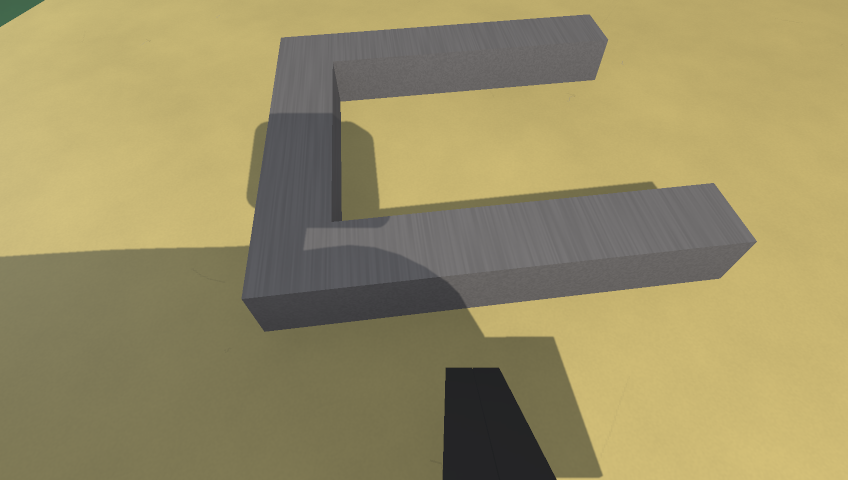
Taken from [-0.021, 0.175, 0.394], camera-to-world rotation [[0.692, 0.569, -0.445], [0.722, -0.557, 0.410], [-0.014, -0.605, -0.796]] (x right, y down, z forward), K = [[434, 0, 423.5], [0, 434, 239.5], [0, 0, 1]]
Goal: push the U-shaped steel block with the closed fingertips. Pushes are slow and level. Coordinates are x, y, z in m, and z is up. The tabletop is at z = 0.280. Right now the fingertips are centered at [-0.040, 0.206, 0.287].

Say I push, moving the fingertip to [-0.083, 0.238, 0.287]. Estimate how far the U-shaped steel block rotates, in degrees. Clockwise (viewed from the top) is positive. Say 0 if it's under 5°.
0

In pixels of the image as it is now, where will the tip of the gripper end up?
[439, 222]

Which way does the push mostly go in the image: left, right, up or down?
up

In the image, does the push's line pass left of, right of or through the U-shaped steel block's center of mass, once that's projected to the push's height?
Through it

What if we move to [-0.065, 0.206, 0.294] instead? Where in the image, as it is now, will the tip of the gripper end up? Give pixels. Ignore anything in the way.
[400, 309]

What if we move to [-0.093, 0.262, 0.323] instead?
[473, 78]

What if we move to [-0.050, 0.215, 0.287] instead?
[464, 337]

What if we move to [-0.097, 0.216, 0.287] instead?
[355, 235]
